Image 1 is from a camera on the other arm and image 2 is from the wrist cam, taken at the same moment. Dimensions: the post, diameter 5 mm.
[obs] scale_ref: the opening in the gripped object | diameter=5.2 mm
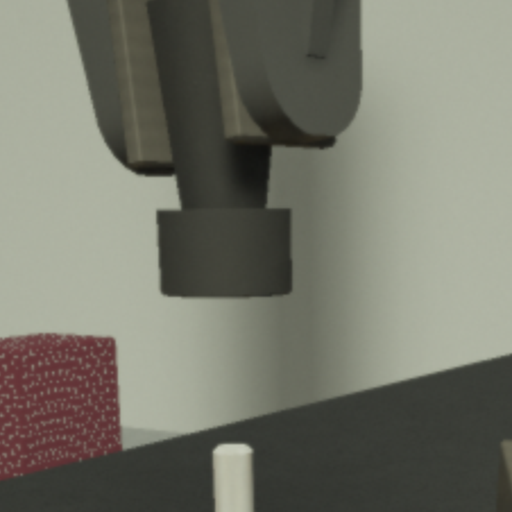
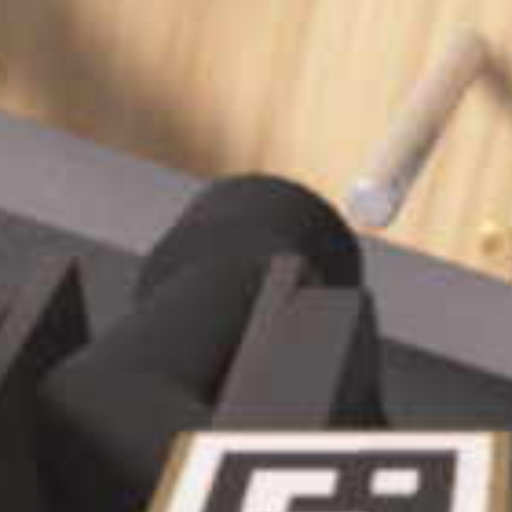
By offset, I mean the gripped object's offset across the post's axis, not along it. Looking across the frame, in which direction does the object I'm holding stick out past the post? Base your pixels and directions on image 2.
To the left.
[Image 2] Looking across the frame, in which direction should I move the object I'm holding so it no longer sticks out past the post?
To the right.
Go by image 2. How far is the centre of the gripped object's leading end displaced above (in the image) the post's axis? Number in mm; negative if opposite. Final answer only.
3.3
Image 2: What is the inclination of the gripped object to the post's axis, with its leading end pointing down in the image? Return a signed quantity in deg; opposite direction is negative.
0.1
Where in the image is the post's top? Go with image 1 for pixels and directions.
[232, 446]
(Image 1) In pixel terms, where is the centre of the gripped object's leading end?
[226, 293]
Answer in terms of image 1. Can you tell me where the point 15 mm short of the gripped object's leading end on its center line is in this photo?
[221, 161]
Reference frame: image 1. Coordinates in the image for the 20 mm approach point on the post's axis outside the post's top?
[227, 285]
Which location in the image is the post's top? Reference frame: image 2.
[371, 206]
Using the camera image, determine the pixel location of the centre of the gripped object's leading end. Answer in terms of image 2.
[271, 260]
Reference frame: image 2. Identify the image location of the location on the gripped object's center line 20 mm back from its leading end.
[189, 378]
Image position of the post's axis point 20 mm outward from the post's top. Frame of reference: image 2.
[312, 303]
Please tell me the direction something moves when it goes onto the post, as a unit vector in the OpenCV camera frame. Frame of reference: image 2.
[0.11, -0.50, 0.86]
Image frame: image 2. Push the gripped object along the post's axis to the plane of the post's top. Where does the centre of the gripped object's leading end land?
[333, 171]
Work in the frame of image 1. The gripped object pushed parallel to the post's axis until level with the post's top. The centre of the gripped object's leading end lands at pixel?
[232, 453]
